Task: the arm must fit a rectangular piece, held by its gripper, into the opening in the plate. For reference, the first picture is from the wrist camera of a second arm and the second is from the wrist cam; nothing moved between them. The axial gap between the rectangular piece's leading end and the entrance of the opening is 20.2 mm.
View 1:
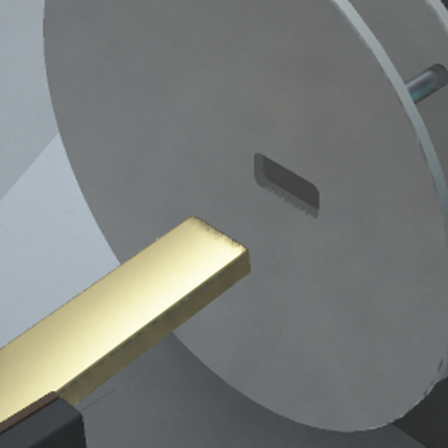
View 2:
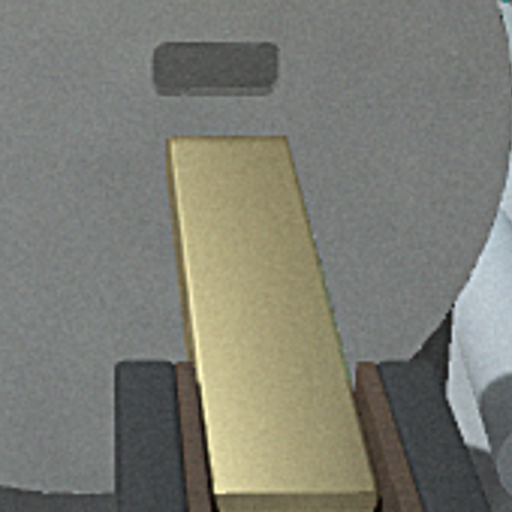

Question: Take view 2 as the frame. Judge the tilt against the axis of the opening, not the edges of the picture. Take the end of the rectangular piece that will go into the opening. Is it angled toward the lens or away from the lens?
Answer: Toward the lens
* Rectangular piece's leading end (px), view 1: (224, 241)
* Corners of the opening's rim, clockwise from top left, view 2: (152, 42), (280, 42), (278, 95), (152, 96)
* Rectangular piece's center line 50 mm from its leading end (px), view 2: (265, 365)
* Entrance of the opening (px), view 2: (216, 69)

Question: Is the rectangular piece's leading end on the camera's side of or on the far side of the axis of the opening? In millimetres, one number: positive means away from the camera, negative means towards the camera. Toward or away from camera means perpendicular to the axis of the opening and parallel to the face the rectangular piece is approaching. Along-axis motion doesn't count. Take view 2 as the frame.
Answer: +5

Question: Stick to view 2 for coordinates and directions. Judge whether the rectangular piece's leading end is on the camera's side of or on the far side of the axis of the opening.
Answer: Far side
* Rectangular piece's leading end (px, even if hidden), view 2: (225, 152)
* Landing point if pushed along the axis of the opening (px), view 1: (285, 201)
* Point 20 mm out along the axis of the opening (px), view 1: (224, 224)

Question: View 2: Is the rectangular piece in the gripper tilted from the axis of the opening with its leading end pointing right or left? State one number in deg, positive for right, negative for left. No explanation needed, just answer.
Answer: 0
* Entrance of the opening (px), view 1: (286, 185)
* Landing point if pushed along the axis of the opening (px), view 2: (215, 95)
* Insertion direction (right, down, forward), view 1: [0.70, -0.51, 0.50]

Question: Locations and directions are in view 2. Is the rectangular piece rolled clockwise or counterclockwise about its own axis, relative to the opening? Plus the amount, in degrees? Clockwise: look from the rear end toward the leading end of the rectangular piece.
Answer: 0 degrees
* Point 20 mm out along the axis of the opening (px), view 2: (226, 123)

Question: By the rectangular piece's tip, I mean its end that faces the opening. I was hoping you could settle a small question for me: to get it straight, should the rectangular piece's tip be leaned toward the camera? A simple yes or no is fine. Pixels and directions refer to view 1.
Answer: No
